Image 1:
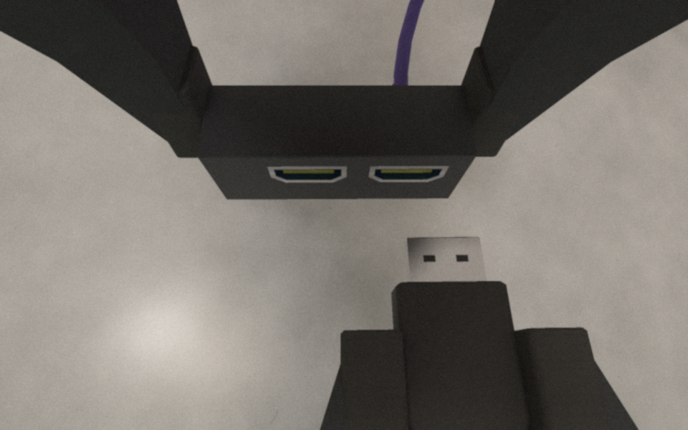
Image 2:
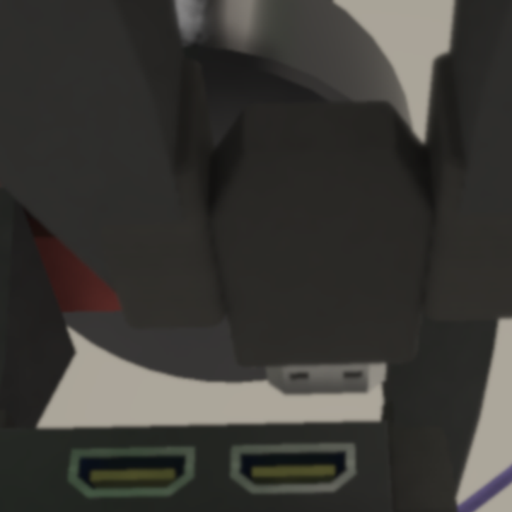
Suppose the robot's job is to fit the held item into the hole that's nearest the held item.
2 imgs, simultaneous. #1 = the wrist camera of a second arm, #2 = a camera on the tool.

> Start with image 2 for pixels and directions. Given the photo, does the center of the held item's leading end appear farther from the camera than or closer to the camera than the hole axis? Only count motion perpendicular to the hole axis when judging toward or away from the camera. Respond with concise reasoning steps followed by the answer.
Image 2: tip at (326, 379), hole at (293, 468)
Image 1: tip at (440, 240), hole at (406, 174)
Let g be the gap along the axis, d the offset away from image 2's camera, and s the offset to the right in image 2
s ≈ 5.0 mm
In image 2 it looks 10.2 mm out along the axis: 0.47 g + 0.88 d - 0.04 s = 10.2
In image 1 it looks 13.6 mm out along the axis: 0.88 g - 0.46 d + 0.07 s = 13.6
Solving: g = 16.6 mm, d = 3.0 mm
Answer: farther
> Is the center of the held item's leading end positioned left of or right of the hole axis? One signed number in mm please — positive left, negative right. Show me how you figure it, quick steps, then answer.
Tip at (326, 379), hole at (293, 468)
Gap along the axis ≈ 16.5 mm
Pushed straight in, it lands at (328, 447)
Its miss has a component of 36.4 px right
Scale that way ≈ 7.35 px/mm
Offset = 36.4 / 7.35 = 5.0 mm
Answer: -5.0
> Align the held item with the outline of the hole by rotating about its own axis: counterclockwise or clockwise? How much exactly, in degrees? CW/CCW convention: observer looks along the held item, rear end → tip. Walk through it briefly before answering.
Across its tip, its midline runs from (268, 381) to (384, 378)
Matched to the hole, that would run from (268, 380) to (384, 378)
So it's rolled about 0°
Answer: 0°
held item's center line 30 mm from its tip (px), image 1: (460, 412)
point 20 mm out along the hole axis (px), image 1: (414, 262)
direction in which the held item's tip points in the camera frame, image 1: [-0.01, -0.93, 0.37]
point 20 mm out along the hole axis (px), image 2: (284, 386)
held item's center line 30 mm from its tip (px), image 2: (320, 191)
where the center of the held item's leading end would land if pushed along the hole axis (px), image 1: (431, 167)
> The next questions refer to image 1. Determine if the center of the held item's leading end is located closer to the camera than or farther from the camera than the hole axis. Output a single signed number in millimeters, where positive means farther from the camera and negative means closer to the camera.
-1.9
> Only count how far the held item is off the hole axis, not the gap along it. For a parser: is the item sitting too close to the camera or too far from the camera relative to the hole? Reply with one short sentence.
It is too close to the camera.
